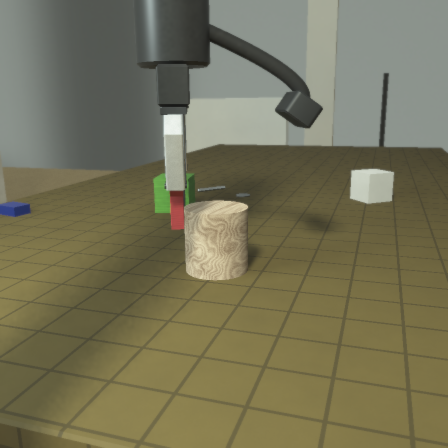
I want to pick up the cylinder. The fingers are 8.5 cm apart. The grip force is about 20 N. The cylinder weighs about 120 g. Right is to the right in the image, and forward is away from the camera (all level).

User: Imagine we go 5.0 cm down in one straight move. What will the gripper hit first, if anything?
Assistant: Nothing
